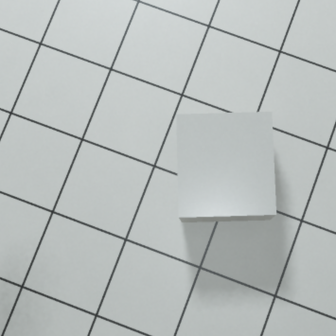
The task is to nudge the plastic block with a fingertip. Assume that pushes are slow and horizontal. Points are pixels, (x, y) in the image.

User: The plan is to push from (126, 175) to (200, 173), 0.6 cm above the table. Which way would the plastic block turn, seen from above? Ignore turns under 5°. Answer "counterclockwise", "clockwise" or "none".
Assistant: none
